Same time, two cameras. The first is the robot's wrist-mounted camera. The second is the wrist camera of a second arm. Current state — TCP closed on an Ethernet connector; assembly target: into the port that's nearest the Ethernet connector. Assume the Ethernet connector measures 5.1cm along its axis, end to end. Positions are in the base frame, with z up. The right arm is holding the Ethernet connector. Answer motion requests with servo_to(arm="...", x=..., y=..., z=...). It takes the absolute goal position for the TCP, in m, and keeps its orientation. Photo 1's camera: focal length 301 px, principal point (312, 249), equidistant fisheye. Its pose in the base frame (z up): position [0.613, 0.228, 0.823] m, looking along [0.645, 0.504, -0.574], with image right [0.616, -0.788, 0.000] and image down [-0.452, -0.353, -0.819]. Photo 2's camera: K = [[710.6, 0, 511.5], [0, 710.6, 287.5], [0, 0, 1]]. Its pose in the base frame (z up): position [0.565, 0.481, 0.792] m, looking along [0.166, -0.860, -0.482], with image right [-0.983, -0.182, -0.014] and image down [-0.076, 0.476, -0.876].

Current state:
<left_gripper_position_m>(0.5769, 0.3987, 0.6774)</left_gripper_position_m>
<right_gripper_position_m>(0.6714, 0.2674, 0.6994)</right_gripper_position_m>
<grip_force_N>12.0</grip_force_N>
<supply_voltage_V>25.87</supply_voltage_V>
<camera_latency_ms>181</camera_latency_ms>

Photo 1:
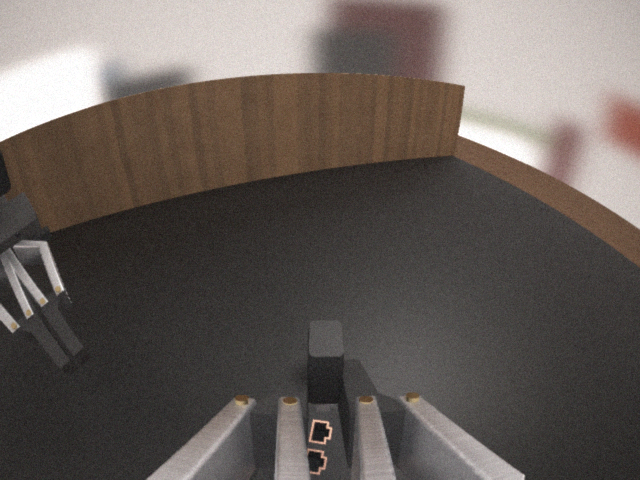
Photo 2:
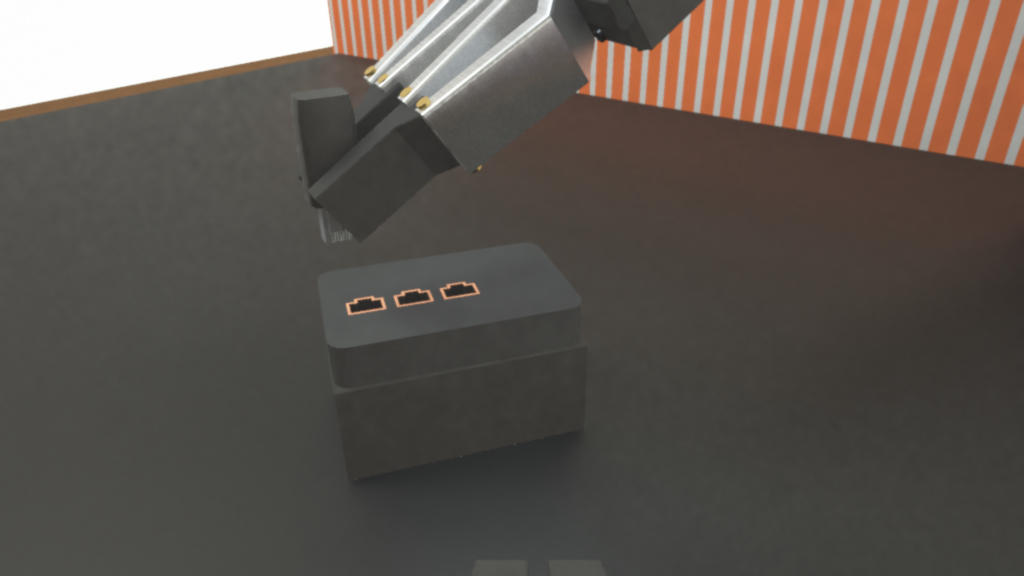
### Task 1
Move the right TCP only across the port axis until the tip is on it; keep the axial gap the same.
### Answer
servo_to(arm="right", x=0.6661, y=0.2649, z=0.6994)

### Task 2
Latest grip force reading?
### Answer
12.0 N

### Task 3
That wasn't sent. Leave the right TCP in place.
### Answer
servo_to(arm="right", x=0.6714, y=0.2674, z=0.6994)
